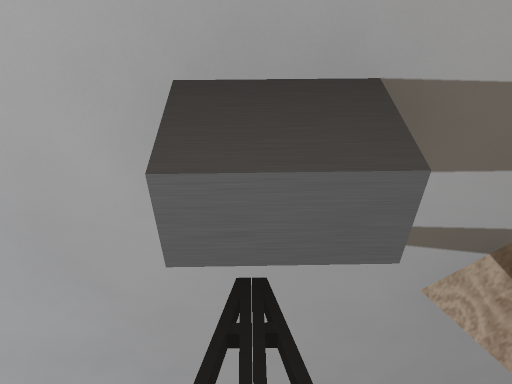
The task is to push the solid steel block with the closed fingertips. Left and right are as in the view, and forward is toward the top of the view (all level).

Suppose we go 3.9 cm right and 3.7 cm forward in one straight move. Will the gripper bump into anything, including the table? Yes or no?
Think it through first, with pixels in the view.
Path of the gripper's tip: [251, 283] to [400, 194]
Height above the table: 2.6 cm to 2.6 cm
After 3.7 cm, a finger hits the solid steel block at [360, 263].
Answer: Yes
